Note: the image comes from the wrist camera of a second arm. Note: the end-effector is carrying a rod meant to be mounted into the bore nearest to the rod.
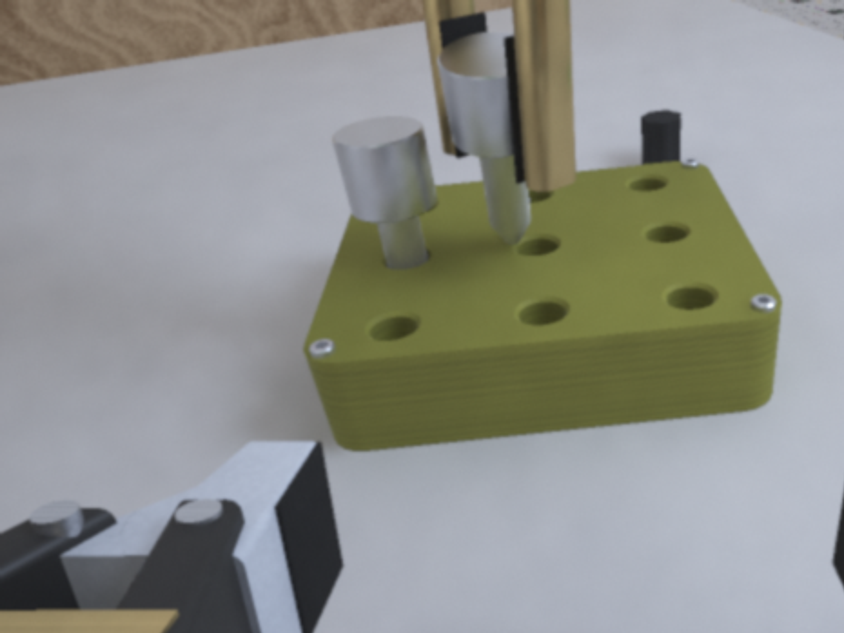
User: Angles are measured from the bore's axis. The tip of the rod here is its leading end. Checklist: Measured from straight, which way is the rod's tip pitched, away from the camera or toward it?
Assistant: The tip is pitched 11° away from the camera.
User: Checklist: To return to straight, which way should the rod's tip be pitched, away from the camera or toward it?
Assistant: The tip should be pitched 11° toward the camera.
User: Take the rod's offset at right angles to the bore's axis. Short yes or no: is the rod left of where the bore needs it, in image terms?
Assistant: Yes
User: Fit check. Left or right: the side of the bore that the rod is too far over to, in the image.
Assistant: Left
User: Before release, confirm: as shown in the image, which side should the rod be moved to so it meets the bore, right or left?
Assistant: Right
